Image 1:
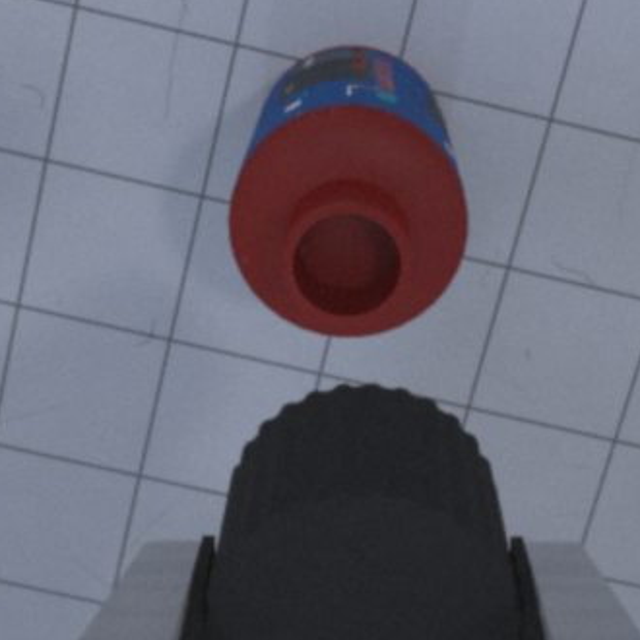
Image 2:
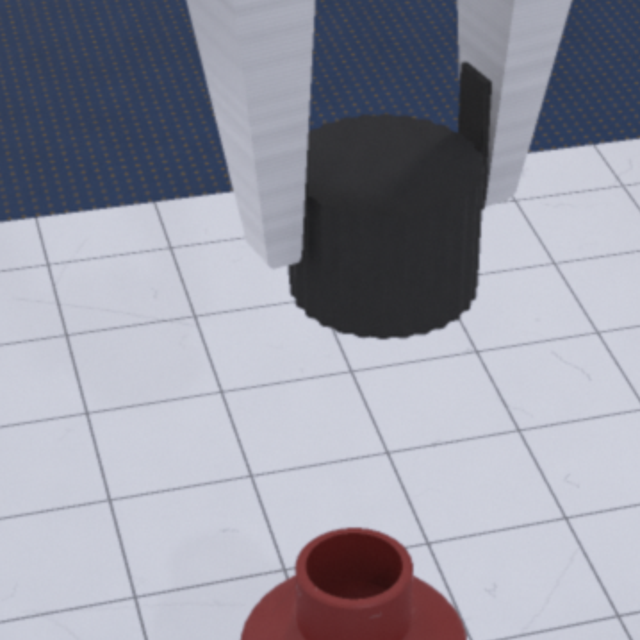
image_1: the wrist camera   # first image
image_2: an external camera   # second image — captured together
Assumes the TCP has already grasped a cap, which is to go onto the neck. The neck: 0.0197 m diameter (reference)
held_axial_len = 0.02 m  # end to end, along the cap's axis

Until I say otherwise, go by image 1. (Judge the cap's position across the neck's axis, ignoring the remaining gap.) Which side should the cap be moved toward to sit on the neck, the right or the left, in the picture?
left

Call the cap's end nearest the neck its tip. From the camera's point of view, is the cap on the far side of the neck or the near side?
The far side
